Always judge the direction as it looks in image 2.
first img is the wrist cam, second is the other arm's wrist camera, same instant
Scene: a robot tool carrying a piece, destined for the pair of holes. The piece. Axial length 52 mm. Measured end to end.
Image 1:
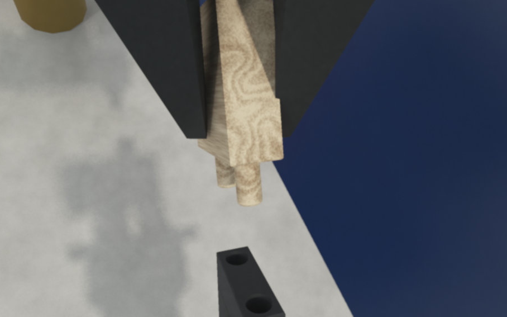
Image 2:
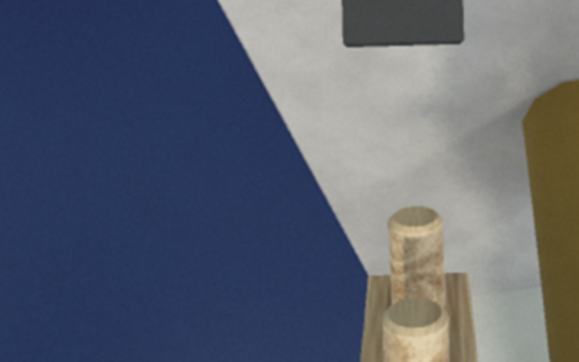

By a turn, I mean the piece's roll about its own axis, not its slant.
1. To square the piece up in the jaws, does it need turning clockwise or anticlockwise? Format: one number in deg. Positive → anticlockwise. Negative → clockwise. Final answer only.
17
